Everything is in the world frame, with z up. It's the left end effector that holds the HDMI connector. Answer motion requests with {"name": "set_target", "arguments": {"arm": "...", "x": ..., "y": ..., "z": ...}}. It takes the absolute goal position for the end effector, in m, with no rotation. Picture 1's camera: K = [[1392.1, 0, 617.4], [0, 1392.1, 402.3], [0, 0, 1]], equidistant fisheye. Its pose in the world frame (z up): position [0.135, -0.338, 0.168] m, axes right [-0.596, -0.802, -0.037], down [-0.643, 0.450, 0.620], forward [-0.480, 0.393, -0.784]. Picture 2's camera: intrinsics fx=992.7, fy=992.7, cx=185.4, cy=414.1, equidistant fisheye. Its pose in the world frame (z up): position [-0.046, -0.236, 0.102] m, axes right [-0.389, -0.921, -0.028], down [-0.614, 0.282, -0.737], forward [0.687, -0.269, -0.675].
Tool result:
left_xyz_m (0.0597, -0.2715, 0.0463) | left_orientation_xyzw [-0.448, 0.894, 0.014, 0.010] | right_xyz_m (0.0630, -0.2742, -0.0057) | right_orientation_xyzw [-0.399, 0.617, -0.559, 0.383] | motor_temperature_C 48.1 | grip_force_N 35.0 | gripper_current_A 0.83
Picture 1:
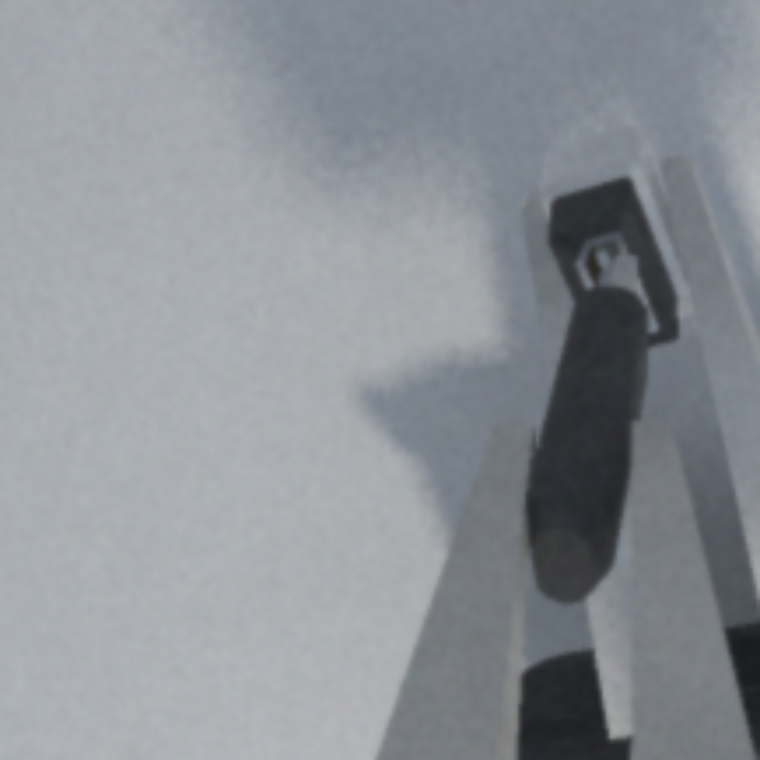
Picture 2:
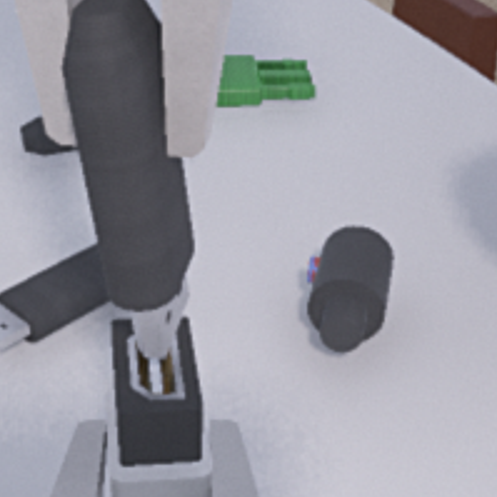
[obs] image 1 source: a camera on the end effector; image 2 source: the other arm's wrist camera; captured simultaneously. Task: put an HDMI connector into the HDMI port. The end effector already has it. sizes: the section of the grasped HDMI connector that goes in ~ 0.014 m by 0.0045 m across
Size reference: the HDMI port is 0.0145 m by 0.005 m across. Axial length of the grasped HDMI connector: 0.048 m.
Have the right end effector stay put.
{"name": "set_target", "arguments": {"arm": "right", "x": 0.0630, "y": -0.2742, "z": -0.0057}}

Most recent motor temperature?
48.1 C
